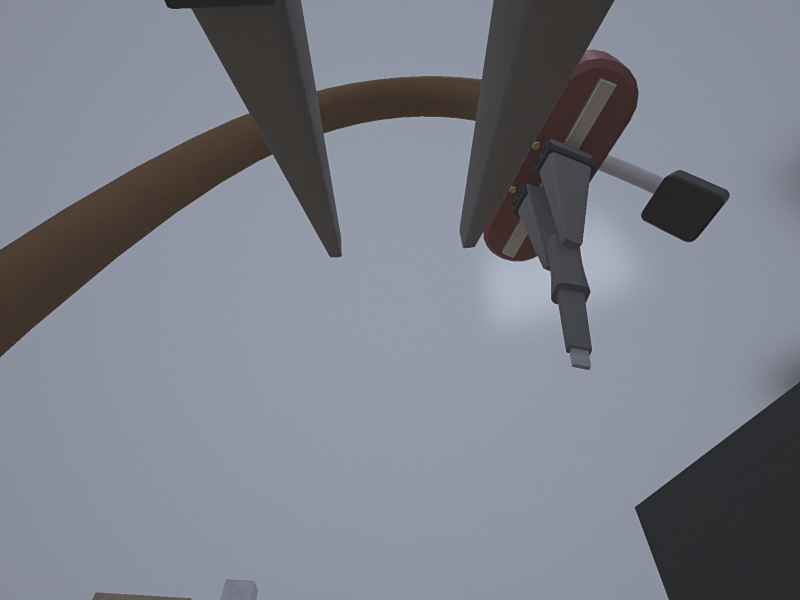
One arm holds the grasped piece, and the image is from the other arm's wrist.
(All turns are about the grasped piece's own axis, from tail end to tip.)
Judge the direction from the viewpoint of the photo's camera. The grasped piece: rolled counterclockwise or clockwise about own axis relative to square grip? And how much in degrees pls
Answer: 13.7 degrees counterclockwise
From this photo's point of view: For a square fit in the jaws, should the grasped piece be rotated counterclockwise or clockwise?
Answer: clockwise
